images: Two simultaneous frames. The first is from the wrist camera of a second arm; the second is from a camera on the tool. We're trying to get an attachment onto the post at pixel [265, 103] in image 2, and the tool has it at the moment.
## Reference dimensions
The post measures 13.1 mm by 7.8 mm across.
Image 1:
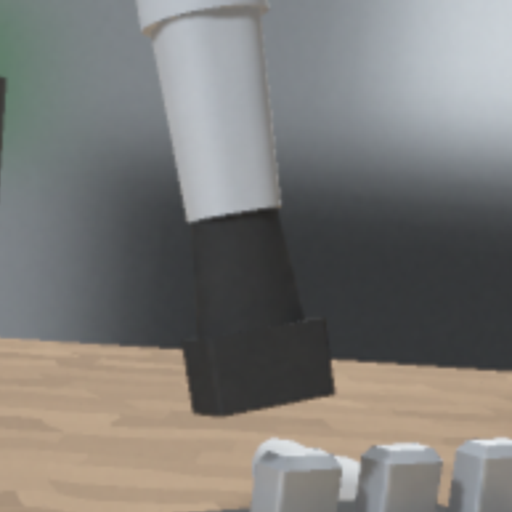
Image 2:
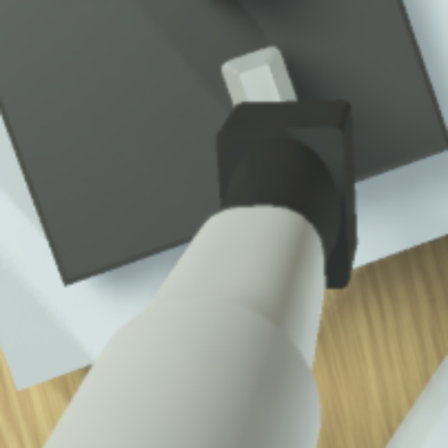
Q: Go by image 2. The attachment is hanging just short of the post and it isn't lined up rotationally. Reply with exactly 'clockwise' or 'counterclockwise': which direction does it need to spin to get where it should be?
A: counterclockwise
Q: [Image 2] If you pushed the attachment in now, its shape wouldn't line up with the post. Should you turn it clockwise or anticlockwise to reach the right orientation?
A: Turn it anticlockwise.
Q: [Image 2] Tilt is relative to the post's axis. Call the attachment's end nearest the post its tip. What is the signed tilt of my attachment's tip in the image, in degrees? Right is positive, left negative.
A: 8°
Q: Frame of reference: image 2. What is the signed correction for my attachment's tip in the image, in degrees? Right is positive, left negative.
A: -8°
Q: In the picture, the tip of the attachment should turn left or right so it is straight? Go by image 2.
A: left
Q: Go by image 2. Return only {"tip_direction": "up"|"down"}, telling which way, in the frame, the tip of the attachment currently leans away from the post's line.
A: {"tip_direction": "up"}
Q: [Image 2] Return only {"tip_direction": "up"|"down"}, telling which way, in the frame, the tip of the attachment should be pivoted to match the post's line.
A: {"tip_direction": "down"}
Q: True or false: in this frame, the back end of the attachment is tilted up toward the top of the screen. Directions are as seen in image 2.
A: False
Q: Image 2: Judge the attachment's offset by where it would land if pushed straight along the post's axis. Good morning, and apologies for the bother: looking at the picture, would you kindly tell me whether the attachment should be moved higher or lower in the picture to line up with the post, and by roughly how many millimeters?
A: Higher, by 9 mm
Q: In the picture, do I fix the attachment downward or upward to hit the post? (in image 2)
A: Fix it upward in the picture.
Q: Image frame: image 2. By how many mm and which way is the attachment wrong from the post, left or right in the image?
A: 4 mm right
